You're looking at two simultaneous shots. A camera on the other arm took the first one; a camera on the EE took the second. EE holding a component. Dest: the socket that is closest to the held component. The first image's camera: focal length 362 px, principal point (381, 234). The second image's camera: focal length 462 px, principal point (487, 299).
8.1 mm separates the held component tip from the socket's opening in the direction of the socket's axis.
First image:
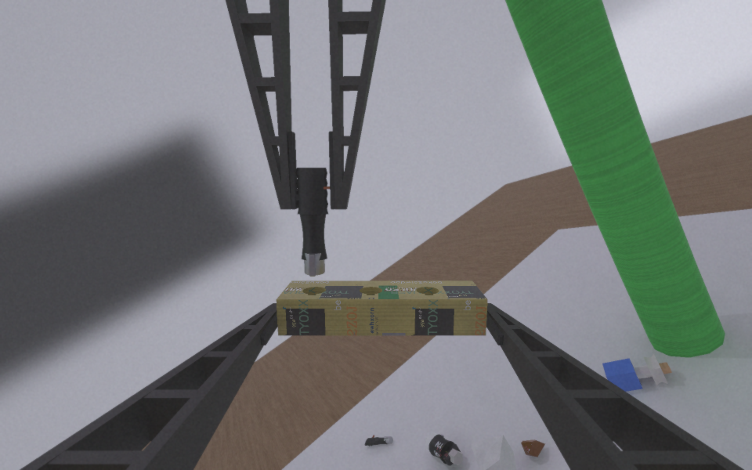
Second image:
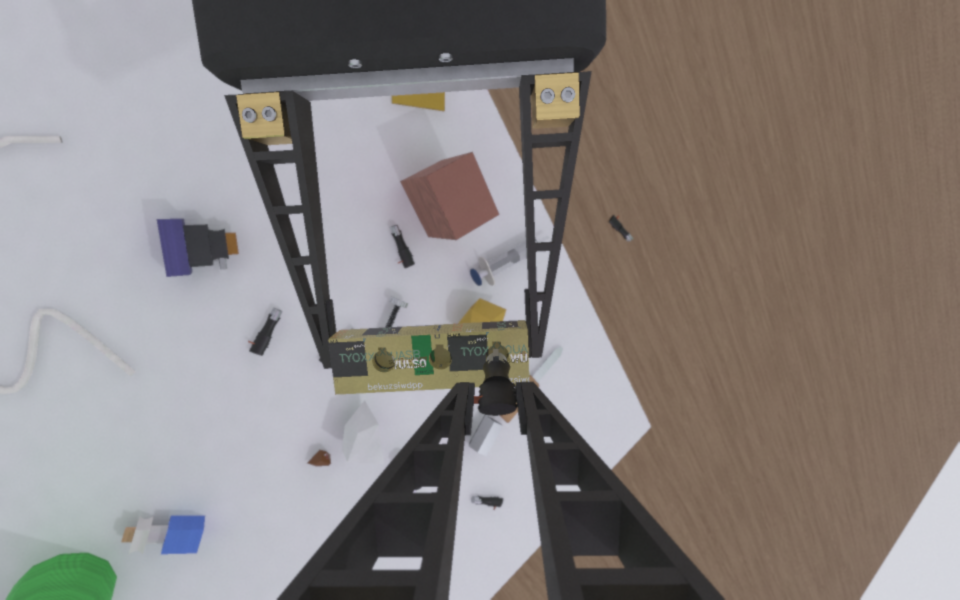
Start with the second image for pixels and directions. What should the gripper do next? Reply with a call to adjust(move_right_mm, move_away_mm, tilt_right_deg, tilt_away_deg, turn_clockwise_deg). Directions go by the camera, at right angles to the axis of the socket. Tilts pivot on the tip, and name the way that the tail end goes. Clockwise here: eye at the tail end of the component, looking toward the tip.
adjust(0.5, 0.0, 0, 0, 0)
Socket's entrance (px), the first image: (314, 290)
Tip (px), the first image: (314, 272)
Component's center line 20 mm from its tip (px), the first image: (313, 227)
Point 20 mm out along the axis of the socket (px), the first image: (312, 246)
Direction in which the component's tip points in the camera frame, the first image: [0.00, 0.99, 0.17]
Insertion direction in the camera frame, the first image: [0.00, 0.99, 0.17]
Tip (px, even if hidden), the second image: (496, 362)
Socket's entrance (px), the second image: (497, 355)
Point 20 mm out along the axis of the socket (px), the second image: (497, 372)
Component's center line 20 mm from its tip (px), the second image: (496, 380)
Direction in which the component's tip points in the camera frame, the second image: [0.01, -0.21, 0.98]
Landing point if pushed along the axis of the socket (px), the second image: (496, 355)
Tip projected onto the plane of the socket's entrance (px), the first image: (315, 290)
